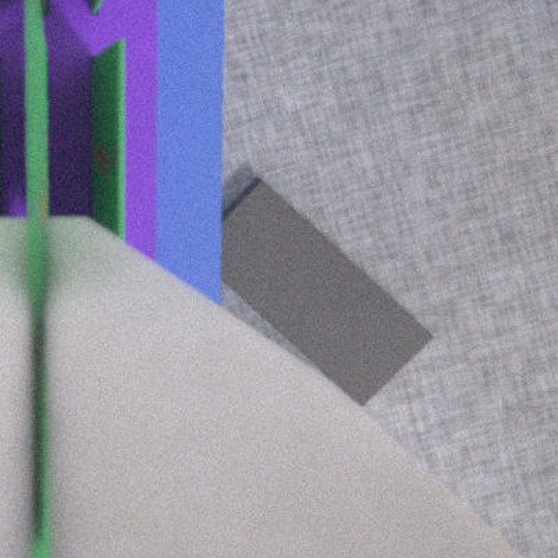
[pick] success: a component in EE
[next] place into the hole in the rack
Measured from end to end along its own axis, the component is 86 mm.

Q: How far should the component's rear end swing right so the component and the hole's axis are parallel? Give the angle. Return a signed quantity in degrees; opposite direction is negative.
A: 0

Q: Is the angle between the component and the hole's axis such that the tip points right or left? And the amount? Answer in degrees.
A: 0°

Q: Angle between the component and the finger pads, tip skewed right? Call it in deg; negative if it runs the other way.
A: 1
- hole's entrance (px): x=45, y=177
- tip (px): x=45, y=183
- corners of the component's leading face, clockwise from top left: x=42, y=63, x=46, y=63, x=48, y=300, x=44, y=300
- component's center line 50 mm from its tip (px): x=42, y=239

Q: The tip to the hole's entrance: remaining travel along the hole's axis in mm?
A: Hard to tell from nearly end-on: about 1 to 17 mm. A side view would help.
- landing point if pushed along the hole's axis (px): x=45, y=177
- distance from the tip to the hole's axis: 0.1 mm
